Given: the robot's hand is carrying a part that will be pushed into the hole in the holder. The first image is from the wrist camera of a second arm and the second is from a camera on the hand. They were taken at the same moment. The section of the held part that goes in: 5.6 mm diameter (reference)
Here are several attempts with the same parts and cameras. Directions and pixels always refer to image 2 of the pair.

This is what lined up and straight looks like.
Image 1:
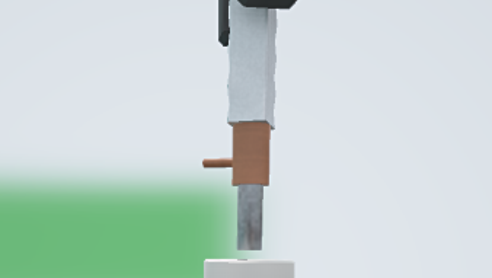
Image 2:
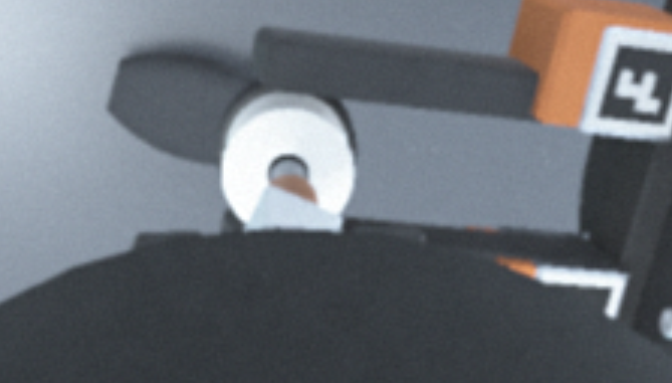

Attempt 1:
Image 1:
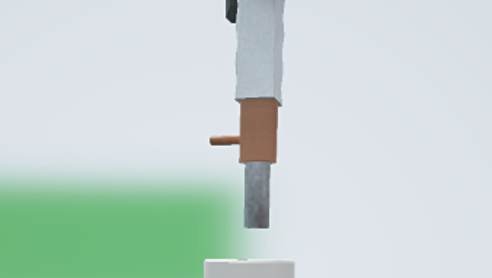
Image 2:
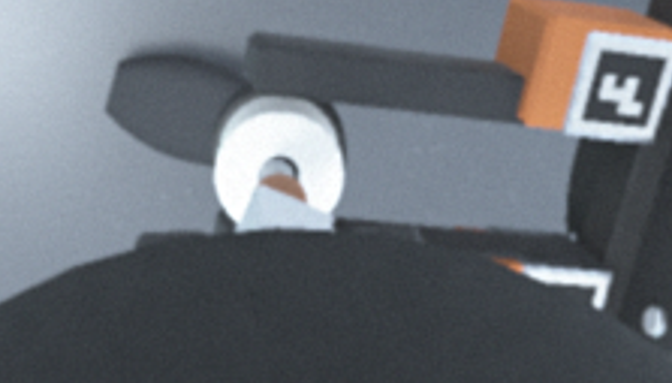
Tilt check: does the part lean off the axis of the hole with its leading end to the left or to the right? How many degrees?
2° left

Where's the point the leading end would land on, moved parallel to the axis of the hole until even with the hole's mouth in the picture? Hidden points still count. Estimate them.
x=274, y=165

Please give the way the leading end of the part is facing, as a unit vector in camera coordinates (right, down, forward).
[0.02, -0.32, 0.95]

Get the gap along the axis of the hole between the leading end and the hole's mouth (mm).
7.0

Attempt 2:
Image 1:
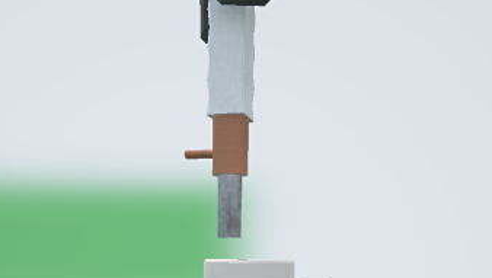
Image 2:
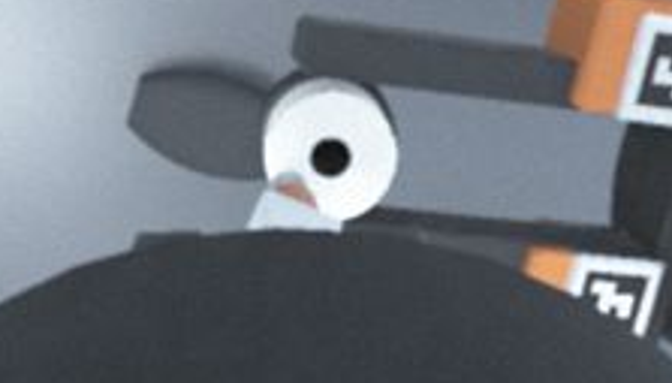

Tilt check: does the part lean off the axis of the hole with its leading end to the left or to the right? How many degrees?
0°

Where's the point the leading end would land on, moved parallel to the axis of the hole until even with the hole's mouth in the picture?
x=287, y=180

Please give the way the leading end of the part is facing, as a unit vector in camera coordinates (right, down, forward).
[0.06, -0.29, 0.96]

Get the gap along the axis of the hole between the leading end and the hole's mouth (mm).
4.9

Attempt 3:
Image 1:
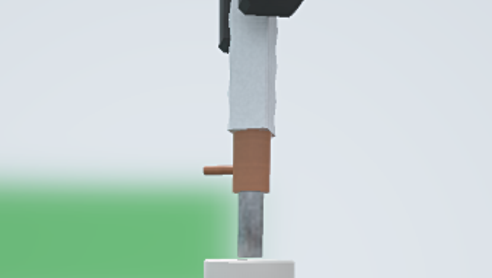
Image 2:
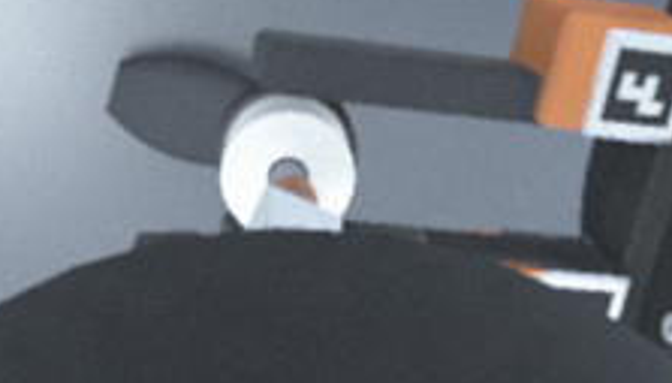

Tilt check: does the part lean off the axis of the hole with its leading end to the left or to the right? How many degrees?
0°

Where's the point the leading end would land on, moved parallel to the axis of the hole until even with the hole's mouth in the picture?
x=288, y=177

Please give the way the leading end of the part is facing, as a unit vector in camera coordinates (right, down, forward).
[0.06, -0.32, 0.95]

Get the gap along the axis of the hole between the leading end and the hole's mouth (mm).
0.5

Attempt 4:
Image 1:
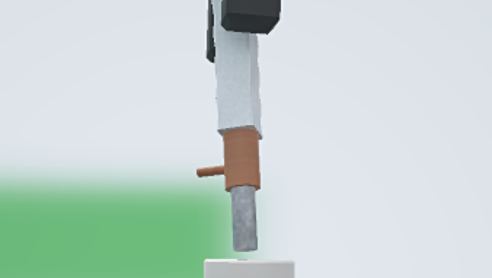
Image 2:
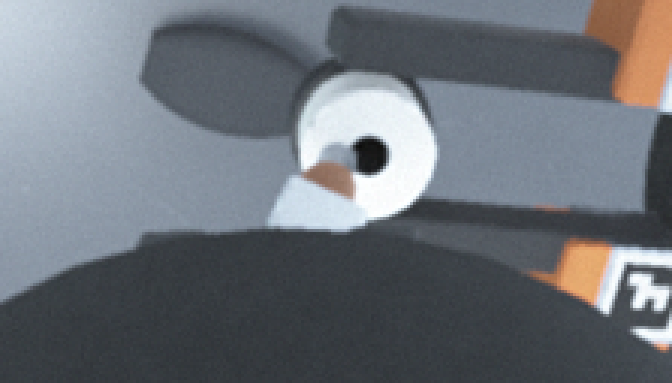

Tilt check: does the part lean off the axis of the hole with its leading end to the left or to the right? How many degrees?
9° right

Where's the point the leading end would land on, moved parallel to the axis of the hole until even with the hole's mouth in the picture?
x=336, y=156

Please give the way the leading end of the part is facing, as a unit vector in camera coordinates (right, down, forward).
[0.20, -0.37, 0.91]

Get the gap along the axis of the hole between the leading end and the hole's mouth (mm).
2.1

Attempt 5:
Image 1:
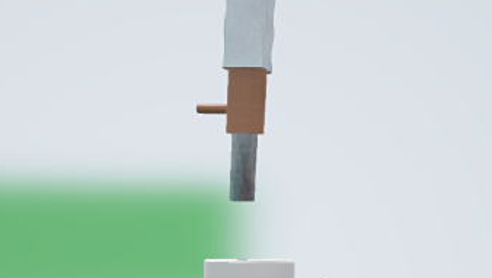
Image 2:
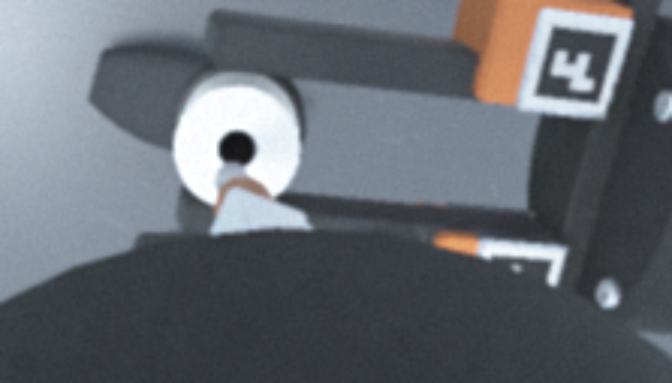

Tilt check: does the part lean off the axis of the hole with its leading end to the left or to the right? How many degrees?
9° left

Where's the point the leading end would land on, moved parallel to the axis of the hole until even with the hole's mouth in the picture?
x=233, y=159

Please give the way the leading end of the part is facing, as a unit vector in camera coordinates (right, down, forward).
[-0.10, -0.31, 0.94]

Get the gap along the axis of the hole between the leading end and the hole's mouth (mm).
12.9
